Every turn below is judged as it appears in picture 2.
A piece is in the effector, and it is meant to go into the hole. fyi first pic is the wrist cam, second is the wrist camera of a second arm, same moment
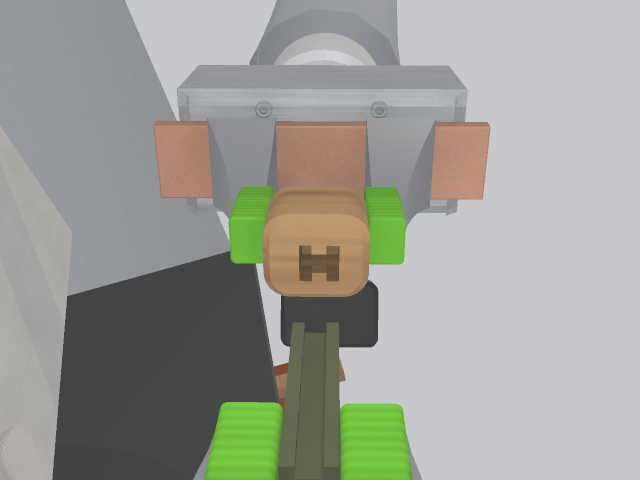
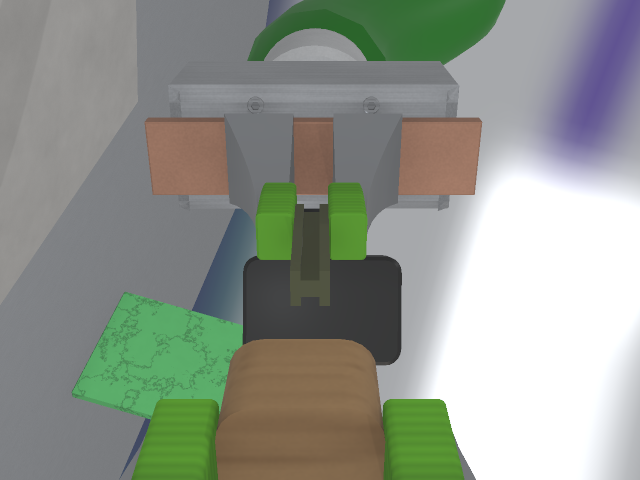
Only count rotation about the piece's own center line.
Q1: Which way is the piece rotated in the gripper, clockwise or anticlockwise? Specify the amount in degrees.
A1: 0°
